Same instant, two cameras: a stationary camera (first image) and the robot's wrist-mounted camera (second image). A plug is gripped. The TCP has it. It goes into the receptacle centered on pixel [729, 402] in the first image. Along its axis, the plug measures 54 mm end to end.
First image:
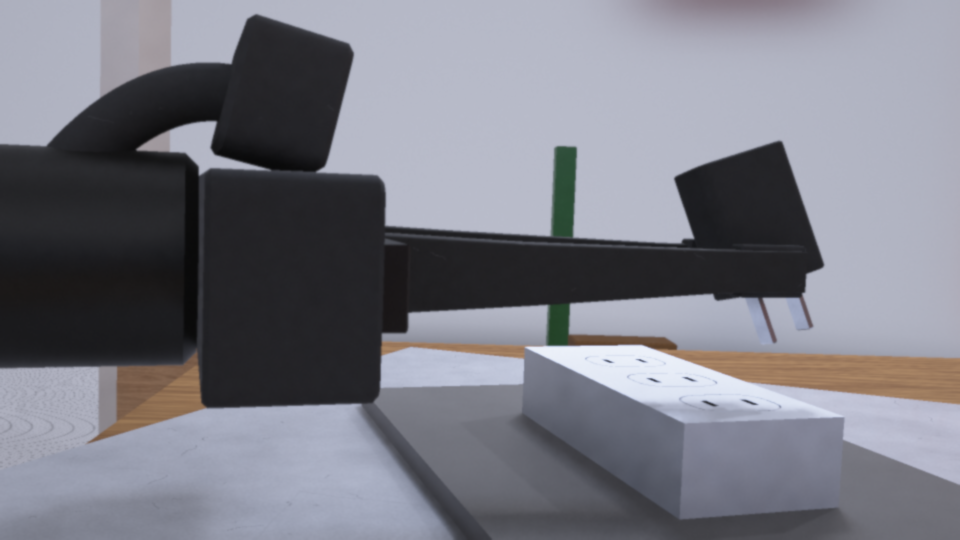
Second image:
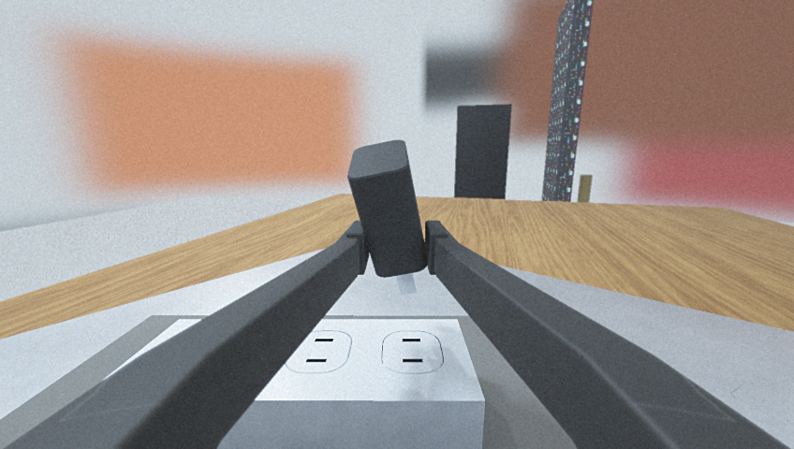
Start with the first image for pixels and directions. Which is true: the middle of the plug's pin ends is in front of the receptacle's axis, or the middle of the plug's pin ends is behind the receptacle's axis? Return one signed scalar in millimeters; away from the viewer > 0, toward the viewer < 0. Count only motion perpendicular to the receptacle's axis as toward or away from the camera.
11
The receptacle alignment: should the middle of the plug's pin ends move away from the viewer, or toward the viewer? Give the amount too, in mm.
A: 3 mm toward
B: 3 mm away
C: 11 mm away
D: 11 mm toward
D
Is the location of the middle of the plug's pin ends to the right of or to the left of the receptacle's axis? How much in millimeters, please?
Right, 15 mm
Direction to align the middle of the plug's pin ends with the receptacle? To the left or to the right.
Left
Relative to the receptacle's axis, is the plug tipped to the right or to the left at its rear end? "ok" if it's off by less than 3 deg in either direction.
Left
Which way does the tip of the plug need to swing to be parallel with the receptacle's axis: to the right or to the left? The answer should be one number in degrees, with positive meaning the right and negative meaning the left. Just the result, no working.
-21
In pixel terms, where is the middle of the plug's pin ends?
(787, 336)
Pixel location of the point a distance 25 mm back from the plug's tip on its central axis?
(759, 253)
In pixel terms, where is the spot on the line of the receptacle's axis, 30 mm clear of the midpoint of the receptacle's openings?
(735, 296)
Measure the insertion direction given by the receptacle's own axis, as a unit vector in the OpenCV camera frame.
[-0.04, 1.00, 0.08]
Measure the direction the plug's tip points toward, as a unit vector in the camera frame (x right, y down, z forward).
[0.32, 0.95, -0.02]
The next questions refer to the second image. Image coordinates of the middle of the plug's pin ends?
(408, 282)
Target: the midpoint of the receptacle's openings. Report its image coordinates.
(411, 349)
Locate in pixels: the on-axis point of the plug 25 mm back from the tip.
(395, 230)
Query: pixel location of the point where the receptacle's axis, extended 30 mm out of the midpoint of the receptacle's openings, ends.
(412, 271)
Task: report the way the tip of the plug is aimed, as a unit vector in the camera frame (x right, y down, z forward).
[0.19, 0.84, 0.51]
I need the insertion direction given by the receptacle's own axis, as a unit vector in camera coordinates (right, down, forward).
[0.00, 0.98, 0.22]
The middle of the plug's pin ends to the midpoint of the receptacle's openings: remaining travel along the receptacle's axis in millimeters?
18 mm
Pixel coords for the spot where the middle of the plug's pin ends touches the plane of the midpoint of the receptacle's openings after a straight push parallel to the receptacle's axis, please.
(407, 324)
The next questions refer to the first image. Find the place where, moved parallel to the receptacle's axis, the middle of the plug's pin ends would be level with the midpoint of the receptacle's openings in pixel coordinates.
(783, 400)
